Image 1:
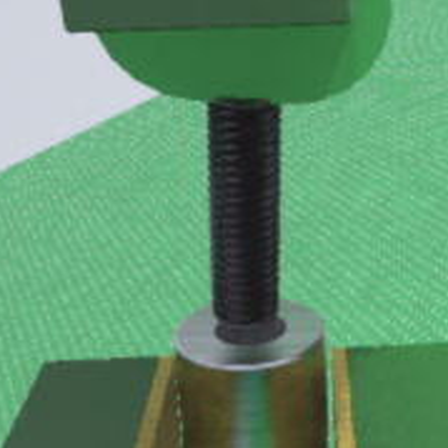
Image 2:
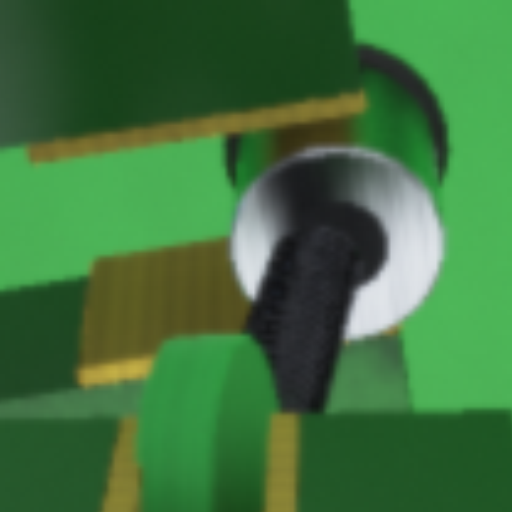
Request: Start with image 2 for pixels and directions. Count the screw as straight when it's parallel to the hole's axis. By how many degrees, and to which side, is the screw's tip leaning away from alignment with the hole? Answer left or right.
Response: 9 degrees, right

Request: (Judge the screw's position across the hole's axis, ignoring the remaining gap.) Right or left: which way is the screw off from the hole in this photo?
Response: It's off to the left.

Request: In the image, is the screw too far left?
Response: Yes

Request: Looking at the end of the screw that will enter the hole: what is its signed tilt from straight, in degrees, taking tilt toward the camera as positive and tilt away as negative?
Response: 4°

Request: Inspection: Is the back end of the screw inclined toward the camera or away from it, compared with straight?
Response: The back end is inclined 4° away from the camera.
